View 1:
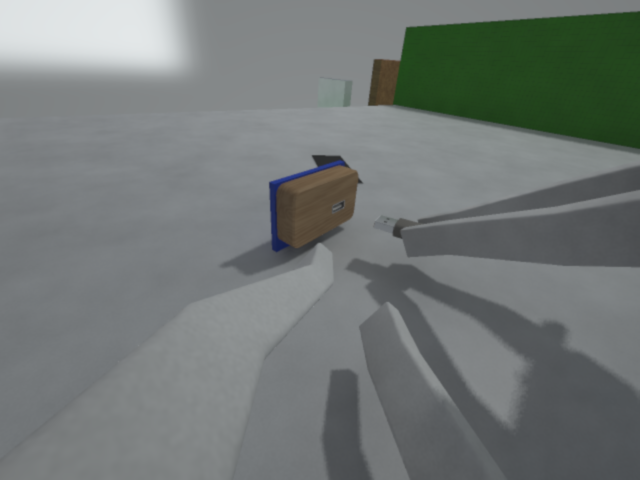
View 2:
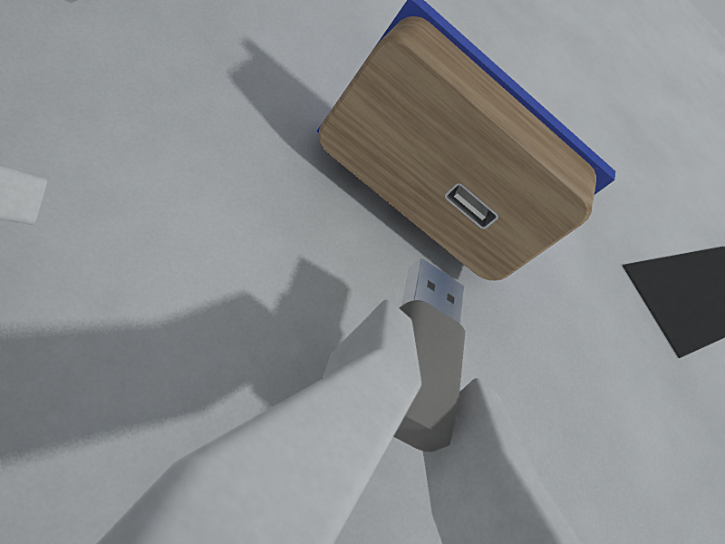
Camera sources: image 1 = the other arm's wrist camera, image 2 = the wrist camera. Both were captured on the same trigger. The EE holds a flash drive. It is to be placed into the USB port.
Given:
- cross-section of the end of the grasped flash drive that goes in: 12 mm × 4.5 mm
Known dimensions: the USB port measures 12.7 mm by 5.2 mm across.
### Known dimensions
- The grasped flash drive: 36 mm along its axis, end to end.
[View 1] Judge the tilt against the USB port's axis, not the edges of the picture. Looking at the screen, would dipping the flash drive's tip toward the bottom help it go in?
No
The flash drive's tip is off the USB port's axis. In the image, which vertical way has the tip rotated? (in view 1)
Down
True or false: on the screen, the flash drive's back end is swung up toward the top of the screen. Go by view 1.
True
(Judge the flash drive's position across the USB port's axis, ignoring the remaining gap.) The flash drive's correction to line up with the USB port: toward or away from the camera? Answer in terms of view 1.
Away
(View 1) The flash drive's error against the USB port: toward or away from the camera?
Toward
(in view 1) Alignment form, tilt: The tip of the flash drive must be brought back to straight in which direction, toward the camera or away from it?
The tip must be brought back 11° away from the camera.
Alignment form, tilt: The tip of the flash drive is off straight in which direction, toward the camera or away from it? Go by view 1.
The tip is off straight by 11° toward the camera.
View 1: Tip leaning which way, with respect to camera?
Toward the camera.
